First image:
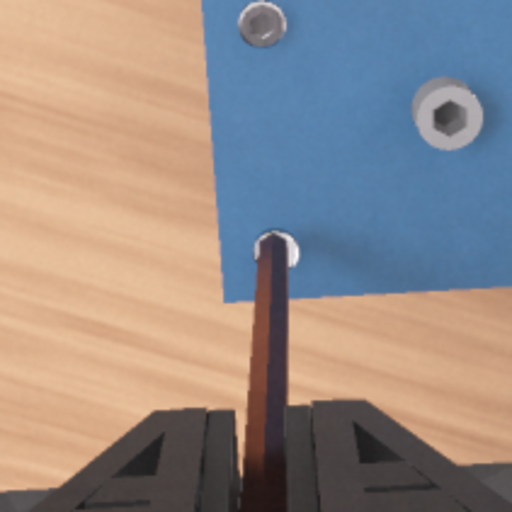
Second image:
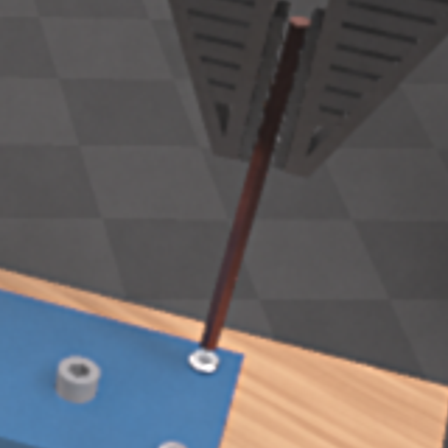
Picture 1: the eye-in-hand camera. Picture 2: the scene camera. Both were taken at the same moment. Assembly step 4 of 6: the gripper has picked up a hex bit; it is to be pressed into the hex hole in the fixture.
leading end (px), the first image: [273, 247]
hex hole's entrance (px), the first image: [450, 118]
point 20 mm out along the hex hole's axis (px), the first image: [492, 187]
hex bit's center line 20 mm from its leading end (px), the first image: [270, 344]
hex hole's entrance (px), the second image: [79, 370]
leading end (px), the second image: [207, 346]
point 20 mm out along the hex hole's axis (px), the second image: [100, 262]
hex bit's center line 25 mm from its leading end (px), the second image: [246, 211]
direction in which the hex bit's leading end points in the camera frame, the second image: [-0.10, 0.74, 0.66]
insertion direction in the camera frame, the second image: [-0.07, 0.75, 0.66]
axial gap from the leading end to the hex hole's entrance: 1.9 mm
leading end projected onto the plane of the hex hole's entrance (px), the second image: [205, 356]
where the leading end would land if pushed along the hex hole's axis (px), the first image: [273, 240]

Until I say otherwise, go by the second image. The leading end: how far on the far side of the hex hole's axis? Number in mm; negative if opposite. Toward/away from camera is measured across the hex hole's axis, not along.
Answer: 9.5

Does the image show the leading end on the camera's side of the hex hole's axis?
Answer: no

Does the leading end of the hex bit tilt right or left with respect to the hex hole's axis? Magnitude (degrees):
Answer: 1° left

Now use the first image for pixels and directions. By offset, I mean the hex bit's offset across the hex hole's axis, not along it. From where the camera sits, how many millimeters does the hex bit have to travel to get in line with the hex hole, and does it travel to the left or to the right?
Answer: 18.8 mm, to the right
